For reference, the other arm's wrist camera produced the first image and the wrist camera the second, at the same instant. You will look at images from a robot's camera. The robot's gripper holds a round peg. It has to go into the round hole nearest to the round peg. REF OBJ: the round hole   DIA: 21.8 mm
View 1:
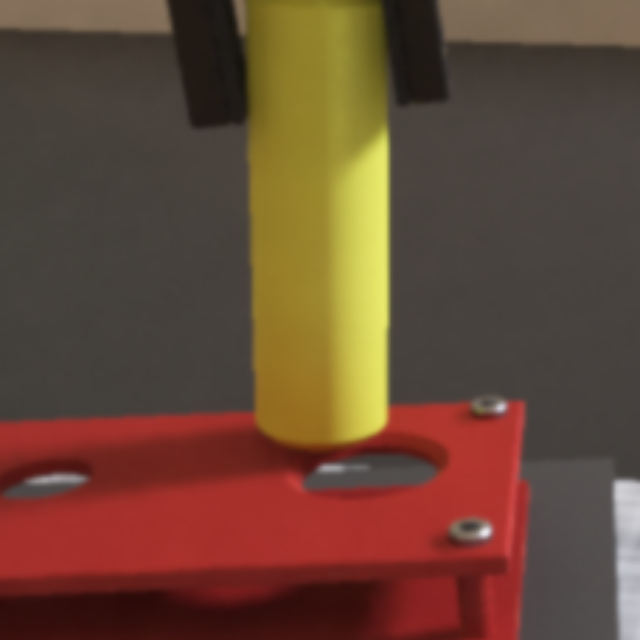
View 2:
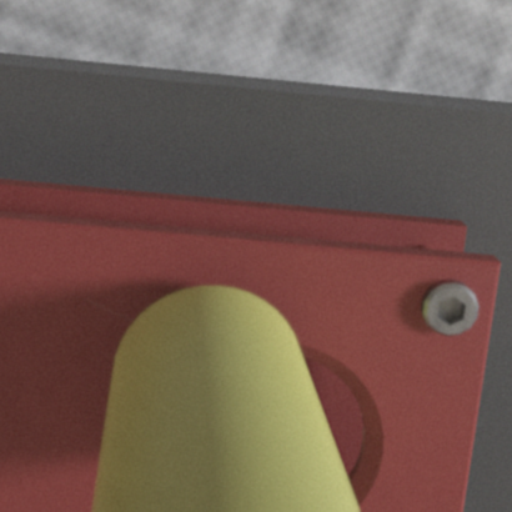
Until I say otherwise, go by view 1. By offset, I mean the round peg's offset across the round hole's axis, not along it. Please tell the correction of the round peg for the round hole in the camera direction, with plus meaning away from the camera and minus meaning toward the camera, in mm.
-11.3 mm

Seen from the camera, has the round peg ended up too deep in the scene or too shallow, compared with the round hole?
Too deep

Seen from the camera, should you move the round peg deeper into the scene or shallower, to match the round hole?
Shallower

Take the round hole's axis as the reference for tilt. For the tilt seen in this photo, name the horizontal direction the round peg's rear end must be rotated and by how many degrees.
Left, 5.3°

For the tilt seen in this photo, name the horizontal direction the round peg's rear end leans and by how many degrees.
Right, 5.3°

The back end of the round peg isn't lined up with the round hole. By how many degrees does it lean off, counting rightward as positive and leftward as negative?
+5.3°

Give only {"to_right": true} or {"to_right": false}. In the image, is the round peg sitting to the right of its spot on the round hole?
{"to_right": false}
